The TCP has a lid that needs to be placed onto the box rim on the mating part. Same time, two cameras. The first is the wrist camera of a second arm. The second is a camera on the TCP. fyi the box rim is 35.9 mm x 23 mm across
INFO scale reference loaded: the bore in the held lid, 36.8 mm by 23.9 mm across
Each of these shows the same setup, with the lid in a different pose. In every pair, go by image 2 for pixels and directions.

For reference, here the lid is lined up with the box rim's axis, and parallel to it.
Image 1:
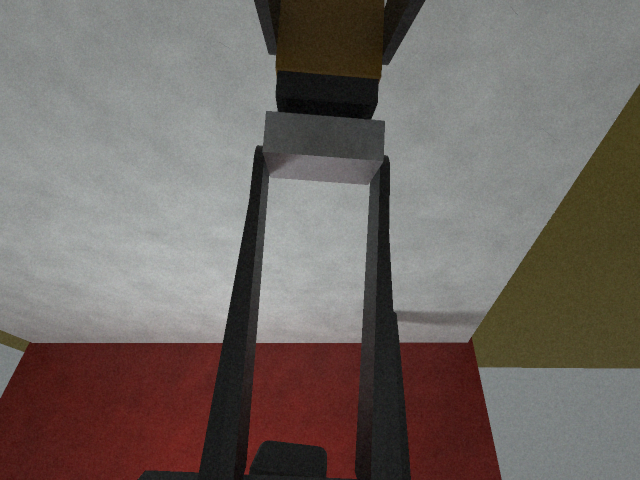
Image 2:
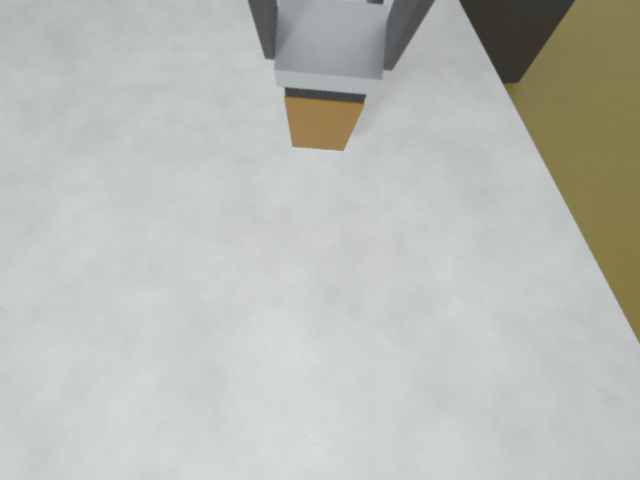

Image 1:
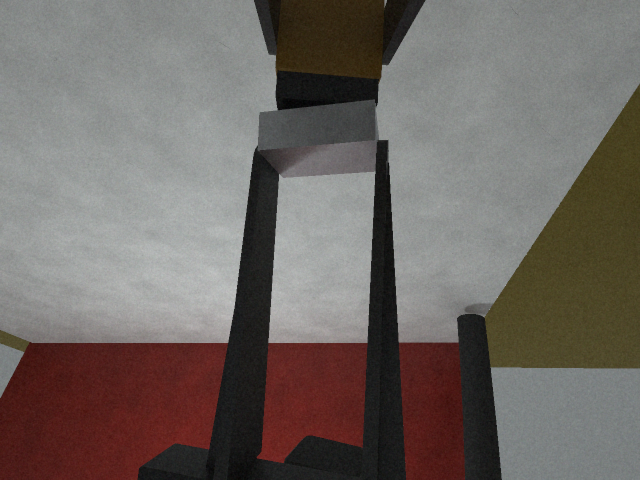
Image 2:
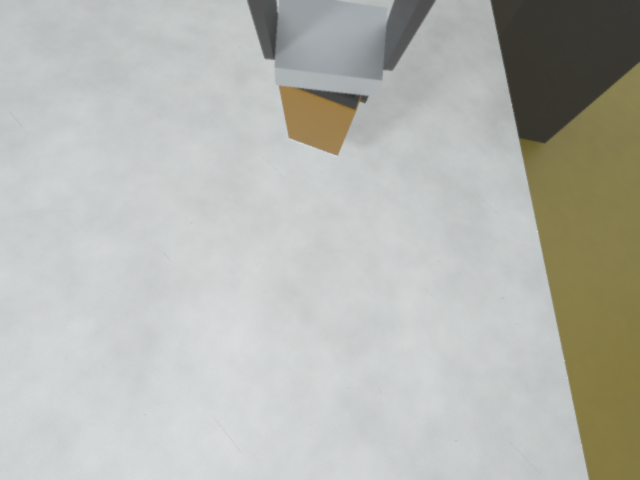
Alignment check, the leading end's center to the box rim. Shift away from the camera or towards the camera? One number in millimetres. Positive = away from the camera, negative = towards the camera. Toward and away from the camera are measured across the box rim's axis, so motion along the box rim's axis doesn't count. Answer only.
0.2
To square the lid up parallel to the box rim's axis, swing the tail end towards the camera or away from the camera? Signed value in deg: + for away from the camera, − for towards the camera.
-2
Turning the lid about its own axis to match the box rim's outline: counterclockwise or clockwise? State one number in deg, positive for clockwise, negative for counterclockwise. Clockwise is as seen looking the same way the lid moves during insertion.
15
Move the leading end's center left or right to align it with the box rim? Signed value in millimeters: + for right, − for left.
0.4
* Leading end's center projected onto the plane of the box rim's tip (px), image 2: (326, 62)
